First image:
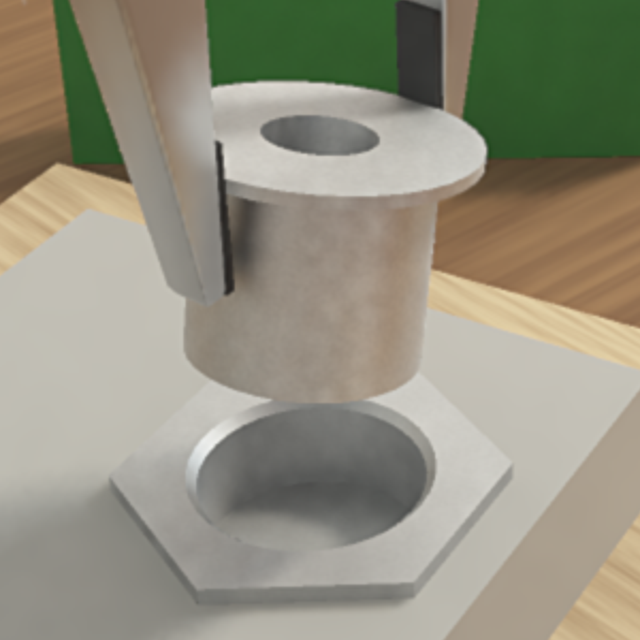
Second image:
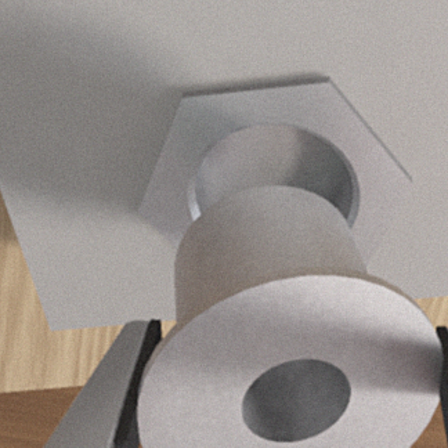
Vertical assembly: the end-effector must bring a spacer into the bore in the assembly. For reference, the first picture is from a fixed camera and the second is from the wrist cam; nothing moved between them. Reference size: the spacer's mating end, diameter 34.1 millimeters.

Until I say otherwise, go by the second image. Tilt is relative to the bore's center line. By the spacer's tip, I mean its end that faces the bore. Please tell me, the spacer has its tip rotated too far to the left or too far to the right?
Too far to the left.
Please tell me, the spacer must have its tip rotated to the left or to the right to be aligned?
To the right.
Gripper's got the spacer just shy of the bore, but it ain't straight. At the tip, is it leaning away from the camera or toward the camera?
Away
